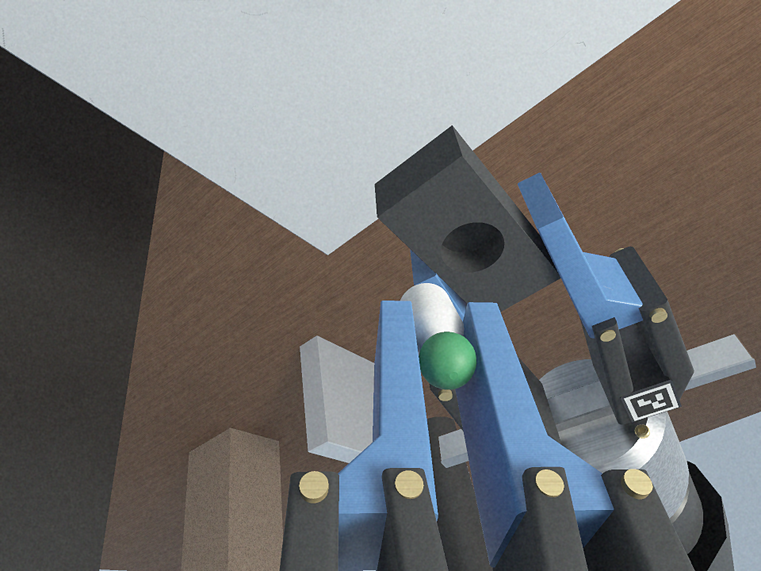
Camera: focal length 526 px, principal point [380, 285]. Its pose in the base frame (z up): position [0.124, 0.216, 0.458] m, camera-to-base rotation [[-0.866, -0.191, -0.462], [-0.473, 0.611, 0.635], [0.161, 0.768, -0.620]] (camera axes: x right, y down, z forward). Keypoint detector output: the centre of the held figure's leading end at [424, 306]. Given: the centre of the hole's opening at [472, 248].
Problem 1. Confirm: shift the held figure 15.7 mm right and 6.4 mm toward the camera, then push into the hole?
No. Swing the held figure's rear end 7.8° left and 18.8° away from the camera, pivoting on its leading end. Then make that move, and push it straight in.
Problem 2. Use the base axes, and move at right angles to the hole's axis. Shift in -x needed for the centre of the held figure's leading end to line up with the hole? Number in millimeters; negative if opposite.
7.5
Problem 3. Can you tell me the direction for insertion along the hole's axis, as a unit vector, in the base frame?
[-0.17, 0.08, -0.98]
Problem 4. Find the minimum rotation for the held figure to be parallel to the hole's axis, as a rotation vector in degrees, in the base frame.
[-19, -7, 3]
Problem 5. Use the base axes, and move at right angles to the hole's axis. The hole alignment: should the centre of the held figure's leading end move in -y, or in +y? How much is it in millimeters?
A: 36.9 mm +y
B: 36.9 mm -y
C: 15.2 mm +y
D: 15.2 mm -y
D
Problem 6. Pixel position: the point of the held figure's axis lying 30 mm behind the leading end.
[449, 364]
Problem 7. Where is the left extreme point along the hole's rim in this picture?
[441, 255]
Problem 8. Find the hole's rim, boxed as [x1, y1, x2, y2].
[440, 222, 504, 272]
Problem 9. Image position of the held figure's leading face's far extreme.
[430, 327]
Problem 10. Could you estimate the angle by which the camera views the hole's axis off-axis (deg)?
40.0°
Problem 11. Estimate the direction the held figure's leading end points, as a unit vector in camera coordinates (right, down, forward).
[-0.10, -0.37, 0.92]
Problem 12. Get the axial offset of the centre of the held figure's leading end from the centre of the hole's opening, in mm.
11.4 mm
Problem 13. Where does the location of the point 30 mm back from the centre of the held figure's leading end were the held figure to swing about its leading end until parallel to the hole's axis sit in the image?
[439, 401]
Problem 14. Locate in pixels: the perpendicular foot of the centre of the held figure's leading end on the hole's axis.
[480, 276]
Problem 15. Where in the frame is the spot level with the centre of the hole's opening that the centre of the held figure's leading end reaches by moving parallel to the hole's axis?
[419, 278]
